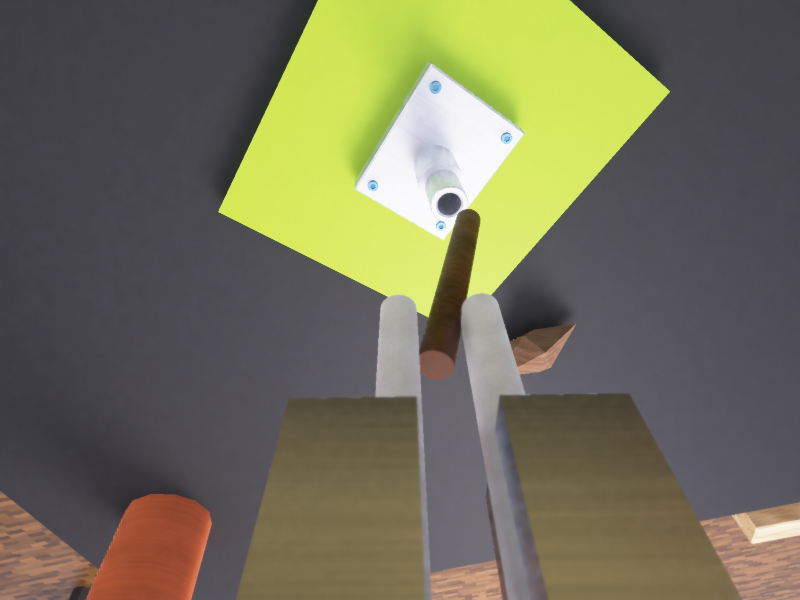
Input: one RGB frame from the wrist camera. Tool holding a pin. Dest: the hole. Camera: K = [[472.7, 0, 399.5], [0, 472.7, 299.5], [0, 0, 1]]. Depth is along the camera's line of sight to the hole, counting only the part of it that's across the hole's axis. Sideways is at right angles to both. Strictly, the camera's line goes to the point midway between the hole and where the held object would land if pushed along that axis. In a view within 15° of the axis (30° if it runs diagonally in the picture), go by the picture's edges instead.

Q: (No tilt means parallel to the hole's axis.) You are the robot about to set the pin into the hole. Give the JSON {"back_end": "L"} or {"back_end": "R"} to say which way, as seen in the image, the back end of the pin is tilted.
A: {"back_end": "L"}

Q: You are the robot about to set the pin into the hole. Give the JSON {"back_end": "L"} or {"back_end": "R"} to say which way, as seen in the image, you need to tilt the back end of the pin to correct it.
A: {"back_end": "R"}

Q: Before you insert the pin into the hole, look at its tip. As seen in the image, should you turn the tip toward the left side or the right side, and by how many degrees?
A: The left side, 15 degrees

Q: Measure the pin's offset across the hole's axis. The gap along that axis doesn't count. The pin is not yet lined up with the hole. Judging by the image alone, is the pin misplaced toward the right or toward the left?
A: Toward the right

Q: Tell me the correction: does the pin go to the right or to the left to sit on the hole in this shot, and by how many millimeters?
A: To the left, 4 millimeters
